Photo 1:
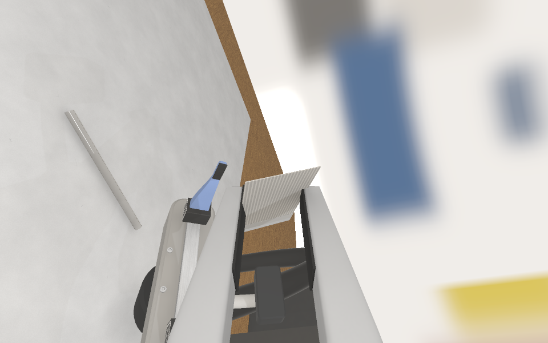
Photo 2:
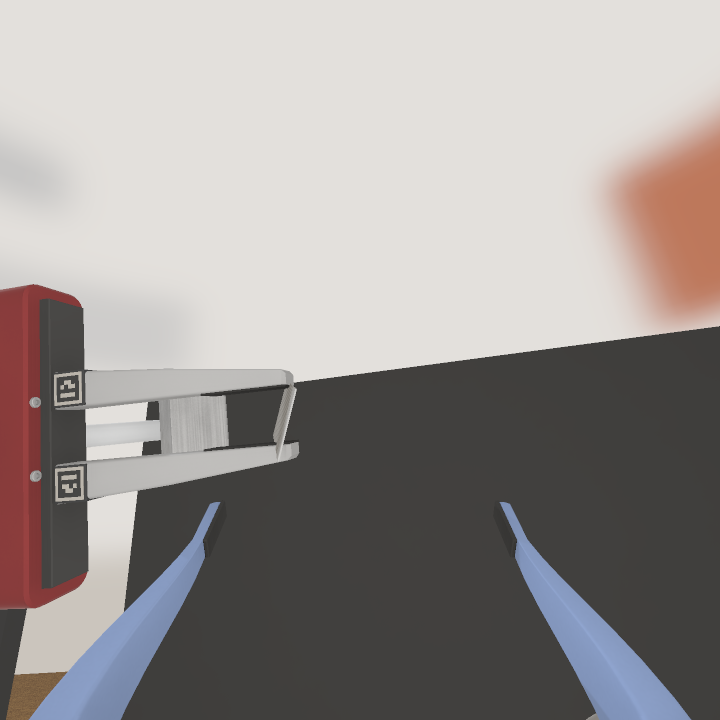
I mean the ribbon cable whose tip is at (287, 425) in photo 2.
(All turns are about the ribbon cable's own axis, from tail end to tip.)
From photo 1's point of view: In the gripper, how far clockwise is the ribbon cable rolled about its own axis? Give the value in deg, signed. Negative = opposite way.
-18
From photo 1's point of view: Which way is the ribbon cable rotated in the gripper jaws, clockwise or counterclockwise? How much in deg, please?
18° counterclockwise
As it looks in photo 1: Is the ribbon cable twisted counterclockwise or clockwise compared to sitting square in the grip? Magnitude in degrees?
18° counterclockwise
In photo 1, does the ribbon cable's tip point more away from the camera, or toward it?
away
